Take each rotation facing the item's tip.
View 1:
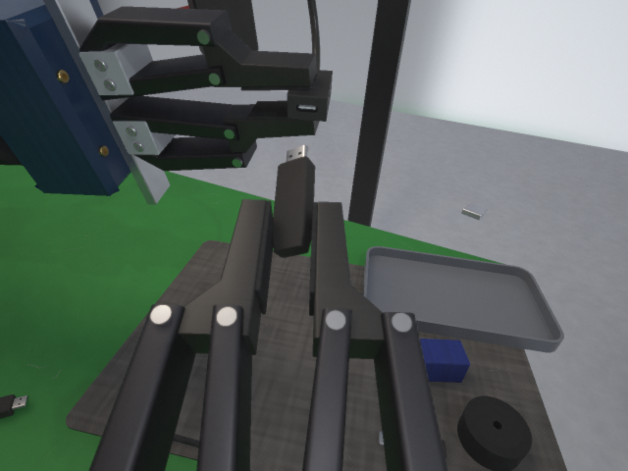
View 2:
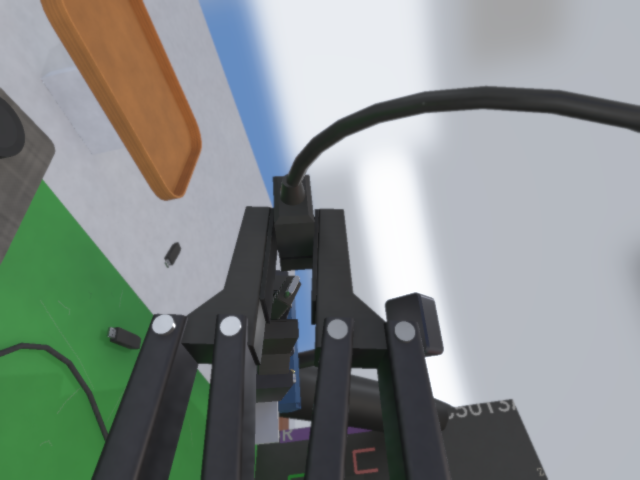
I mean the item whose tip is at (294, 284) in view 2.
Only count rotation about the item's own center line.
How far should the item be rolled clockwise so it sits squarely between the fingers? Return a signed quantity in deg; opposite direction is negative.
-28
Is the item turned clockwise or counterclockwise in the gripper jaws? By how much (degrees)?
28° clockwise
